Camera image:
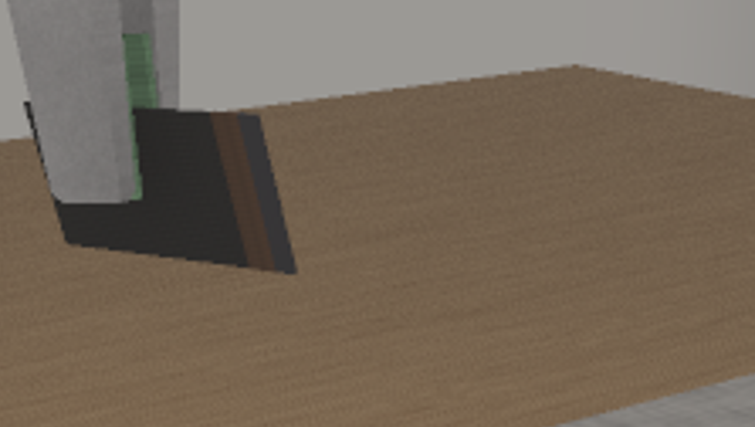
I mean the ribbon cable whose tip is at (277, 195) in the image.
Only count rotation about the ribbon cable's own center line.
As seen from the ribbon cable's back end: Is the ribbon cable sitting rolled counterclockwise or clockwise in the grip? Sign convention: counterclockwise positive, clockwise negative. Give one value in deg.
-16
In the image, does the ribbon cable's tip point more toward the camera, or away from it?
Toward
